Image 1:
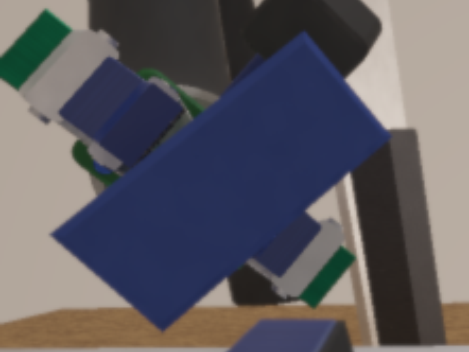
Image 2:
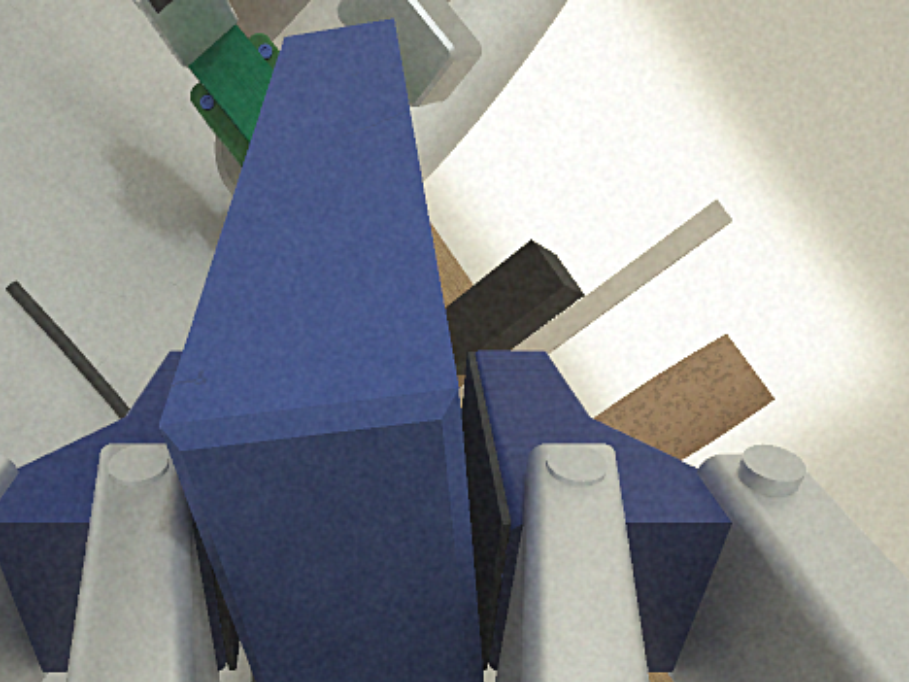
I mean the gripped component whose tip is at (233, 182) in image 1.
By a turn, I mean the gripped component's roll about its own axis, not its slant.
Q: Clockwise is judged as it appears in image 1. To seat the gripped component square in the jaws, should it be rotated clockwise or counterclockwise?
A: Counterclockwise

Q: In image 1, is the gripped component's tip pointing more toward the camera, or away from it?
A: Toward

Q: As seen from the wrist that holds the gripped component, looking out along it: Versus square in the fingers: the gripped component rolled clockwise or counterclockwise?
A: Counterclockwise

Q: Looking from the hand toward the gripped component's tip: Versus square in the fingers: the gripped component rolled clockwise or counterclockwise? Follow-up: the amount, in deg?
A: 9° counterclockwise
